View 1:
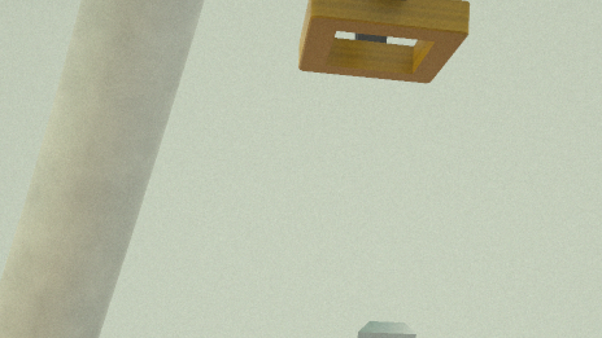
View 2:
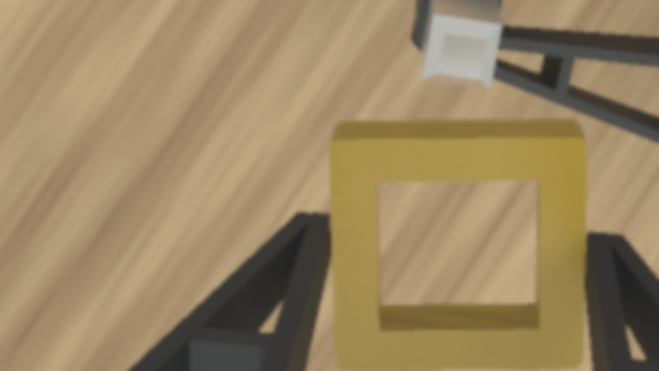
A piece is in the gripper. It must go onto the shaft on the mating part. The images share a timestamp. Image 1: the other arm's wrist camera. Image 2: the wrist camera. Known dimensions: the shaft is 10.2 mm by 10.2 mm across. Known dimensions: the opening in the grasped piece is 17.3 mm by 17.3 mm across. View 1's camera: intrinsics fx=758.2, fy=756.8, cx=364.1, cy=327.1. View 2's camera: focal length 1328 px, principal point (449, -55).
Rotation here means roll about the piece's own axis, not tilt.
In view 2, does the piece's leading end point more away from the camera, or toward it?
Away

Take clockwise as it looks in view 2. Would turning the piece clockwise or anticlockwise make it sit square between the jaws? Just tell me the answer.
Clockwise

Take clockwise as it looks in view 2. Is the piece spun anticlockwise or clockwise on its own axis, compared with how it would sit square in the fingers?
Anticlockwise

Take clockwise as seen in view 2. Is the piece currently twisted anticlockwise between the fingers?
Yes

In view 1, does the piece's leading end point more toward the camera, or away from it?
Toward

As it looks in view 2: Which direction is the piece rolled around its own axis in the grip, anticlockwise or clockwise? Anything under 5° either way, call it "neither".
neither
